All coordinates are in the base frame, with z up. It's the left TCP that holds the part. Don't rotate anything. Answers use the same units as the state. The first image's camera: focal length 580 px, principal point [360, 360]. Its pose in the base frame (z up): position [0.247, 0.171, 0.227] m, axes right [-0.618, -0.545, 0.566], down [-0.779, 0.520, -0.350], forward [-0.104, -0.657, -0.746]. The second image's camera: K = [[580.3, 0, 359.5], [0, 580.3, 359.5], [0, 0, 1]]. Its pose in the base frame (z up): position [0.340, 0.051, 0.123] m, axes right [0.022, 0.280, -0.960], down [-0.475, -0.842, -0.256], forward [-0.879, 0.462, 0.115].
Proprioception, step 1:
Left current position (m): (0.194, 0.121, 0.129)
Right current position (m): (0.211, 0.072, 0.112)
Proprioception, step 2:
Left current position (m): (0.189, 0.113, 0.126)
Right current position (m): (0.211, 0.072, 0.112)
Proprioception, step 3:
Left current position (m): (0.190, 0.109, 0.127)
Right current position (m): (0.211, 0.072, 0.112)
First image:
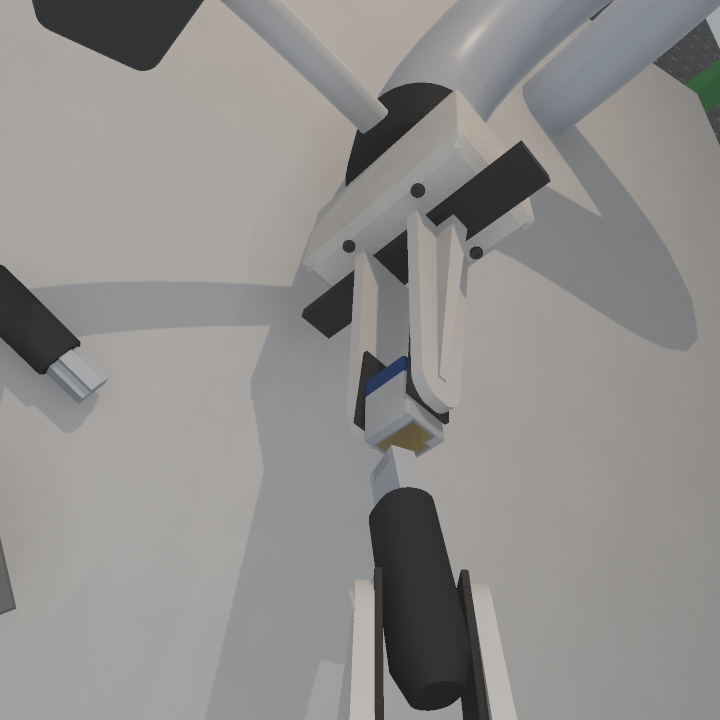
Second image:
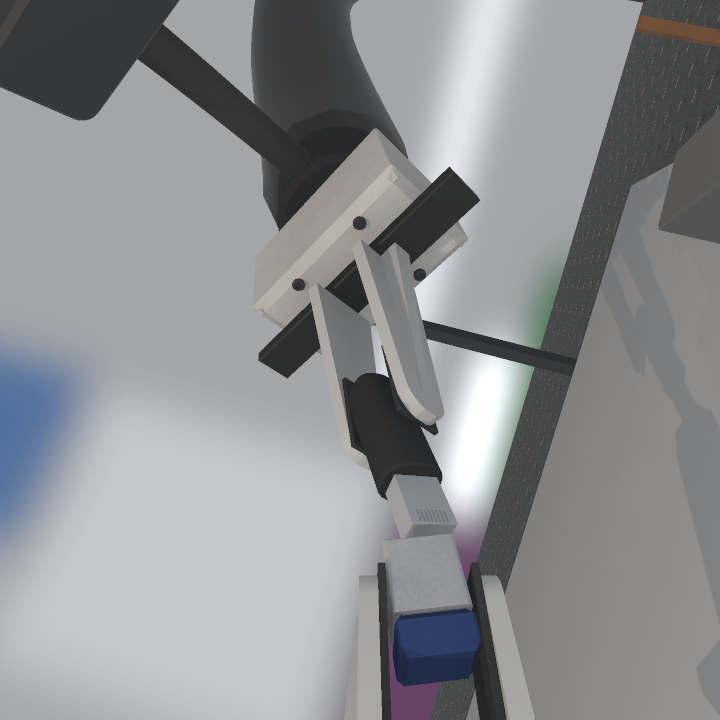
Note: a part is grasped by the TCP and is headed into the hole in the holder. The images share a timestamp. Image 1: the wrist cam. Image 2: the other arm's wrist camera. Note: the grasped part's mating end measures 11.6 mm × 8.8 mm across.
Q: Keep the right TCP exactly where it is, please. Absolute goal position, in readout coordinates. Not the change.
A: (0.211, 0.072, 0.112)
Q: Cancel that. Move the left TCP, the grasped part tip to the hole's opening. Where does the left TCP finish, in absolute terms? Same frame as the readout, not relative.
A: (0.192, 0.103, 0.129)
